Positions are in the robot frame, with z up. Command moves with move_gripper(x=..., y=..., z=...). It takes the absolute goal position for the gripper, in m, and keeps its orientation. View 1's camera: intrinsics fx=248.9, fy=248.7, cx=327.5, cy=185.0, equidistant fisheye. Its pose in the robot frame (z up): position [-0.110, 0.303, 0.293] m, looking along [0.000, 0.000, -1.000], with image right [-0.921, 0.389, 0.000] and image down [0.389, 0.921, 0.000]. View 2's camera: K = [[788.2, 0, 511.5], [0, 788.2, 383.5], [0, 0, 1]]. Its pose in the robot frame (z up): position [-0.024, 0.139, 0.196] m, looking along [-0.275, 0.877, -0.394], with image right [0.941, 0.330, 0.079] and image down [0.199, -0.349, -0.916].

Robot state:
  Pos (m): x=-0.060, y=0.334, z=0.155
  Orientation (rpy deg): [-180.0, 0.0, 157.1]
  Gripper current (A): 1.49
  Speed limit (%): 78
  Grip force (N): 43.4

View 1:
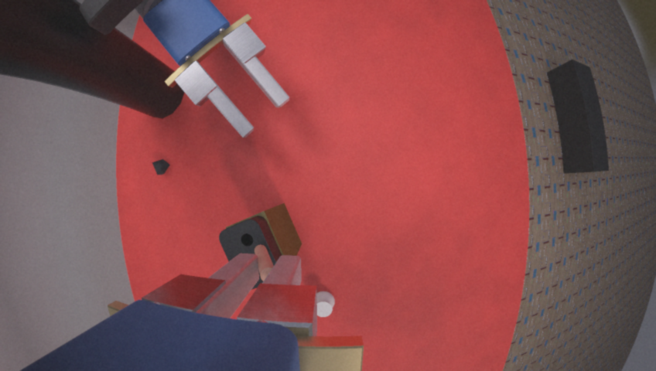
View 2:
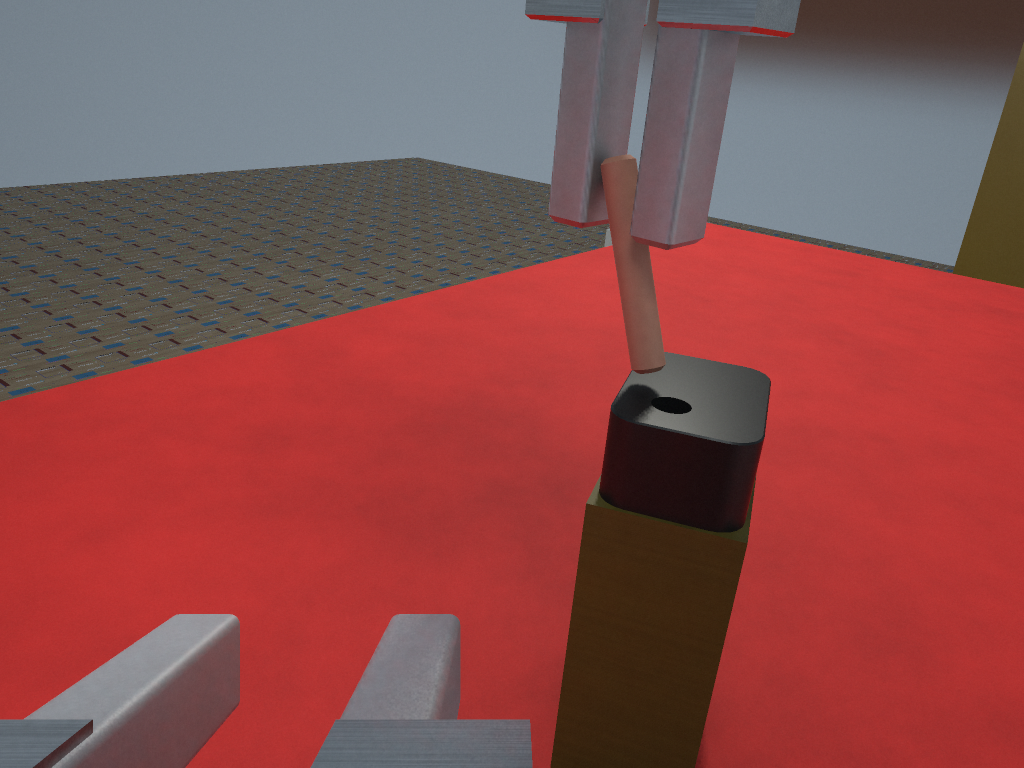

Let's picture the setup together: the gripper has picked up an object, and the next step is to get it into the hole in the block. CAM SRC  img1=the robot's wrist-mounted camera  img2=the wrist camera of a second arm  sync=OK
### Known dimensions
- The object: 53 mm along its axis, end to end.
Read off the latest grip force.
43.4 N
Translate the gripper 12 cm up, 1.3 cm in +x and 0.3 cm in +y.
move_gripper(x=-0.047, y=0.337, z=0.275)
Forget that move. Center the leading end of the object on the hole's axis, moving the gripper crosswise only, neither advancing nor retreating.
move_gripper(x=-0.052, y=0.324, z=0.155)
